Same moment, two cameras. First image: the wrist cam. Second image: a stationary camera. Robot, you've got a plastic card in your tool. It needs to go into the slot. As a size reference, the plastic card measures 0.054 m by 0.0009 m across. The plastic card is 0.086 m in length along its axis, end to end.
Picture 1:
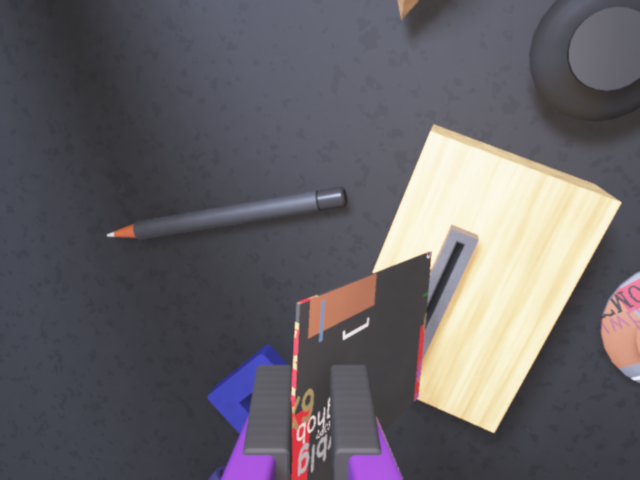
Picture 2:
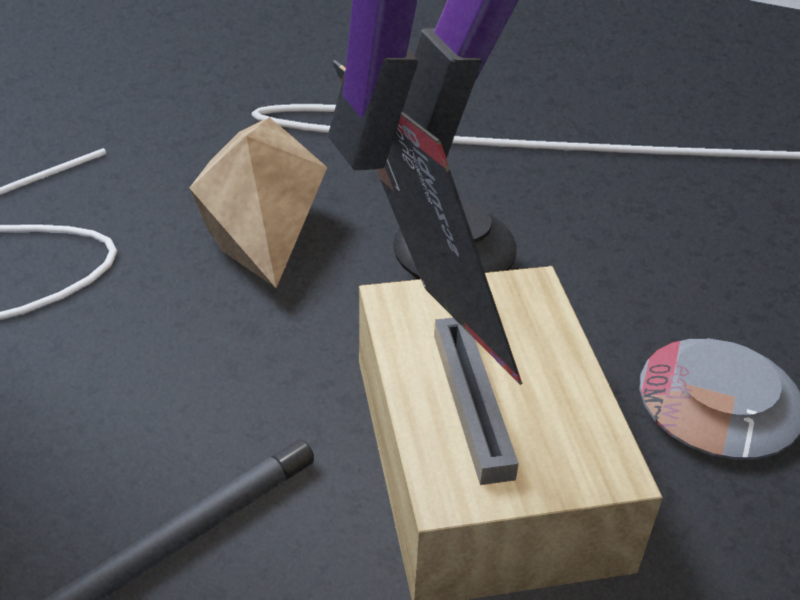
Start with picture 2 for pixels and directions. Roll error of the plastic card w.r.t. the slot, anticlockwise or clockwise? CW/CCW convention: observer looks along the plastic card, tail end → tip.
anticlockwise

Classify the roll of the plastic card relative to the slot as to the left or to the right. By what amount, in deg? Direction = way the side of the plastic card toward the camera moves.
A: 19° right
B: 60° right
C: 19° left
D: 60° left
A

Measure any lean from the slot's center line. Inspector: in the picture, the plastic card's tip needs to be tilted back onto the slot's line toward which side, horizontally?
Left

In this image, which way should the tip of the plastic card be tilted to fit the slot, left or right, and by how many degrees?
Left, 18 degrees

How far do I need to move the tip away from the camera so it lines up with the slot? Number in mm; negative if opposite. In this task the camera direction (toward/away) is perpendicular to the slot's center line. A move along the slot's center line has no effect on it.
-0.2

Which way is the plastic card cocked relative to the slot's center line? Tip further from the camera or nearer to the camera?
further

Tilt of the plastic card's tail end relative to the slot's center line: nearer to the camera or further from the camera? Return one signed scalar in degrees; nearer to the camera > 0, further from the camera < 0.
+6
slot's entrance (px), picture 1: (431, 307)
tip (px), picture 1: (424, 325)
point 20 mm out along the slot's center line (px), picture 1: (430, 328)
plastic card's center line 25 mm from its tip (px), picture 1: (397, 344)
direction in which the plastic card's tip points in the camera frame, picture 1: [0.52, -0.11, 0.85]
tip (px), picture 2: (470, 333)
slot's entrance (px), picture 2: (473, 386)
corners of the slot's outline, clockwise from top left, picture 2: (449, 325), (457, 324), (502, 454), (491, 456)
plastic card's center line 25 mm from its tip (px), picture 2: (448, 275)
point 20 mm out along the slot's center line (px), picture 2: (479, 339)
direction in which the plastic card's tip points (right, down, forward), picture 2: [0.30, 0.68, 0.67]
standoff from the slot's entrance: 22.0 mm
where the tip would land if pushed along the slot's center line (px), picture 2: (465, 384)
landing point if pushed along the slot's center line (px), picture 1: (426, 302)

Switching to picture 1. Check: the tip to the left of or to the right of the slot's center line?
left

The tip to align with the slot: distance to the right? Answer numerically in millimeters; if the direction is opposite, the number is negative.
+2.1

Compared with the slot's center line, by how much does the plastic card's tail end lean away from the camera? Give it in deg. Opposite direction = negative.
-7

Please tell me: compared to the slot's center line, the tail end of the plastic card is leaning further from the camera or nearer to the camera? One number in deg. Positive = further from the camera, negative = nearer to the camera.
-7
